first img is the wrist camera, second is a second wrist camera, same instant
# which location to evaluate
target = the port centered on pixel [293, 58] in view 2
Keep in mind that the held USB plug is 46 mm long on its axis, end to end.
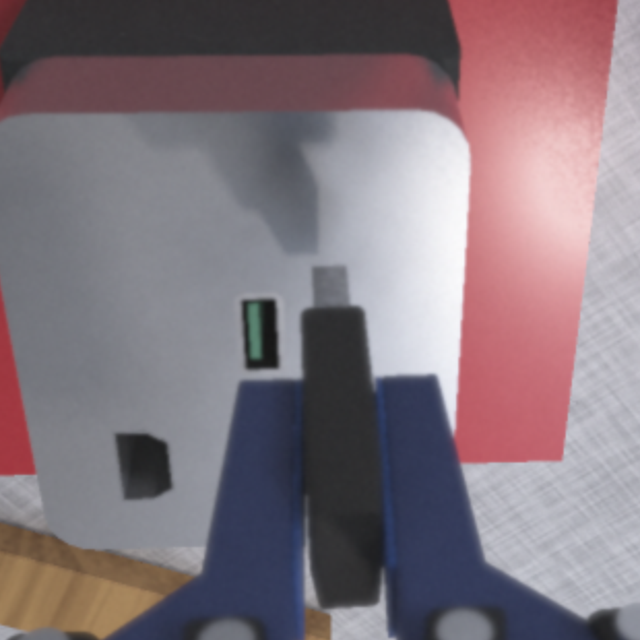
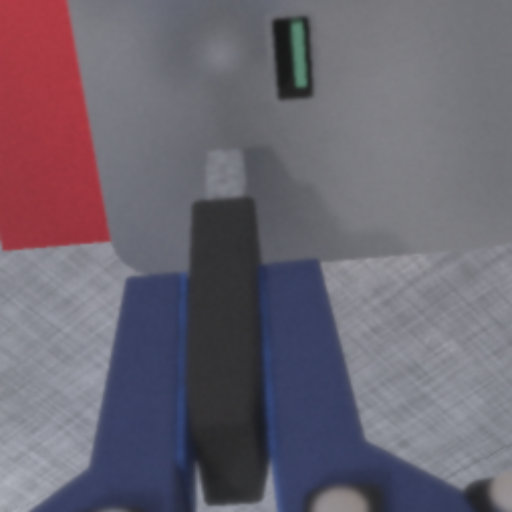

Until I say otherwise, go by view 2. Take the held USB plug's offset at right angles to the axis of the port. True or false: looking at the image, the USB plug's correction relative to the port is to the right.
True
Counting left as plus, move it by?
-9.9 mm
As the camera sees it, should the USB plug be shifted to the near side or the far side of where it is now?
the near side
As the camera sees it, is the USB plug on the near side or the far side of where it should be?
the far side
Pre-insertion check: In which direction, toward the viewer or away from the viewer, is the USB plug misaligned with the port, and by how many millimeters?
Away from the viewer, 12.4 mm
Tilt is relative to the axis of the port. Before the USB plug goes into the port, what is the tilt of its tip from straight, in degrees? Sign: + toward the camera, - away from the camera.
+2.5°
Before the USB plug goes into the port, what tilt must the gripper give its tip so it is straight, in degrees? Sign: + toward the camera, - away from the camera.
-2.5°
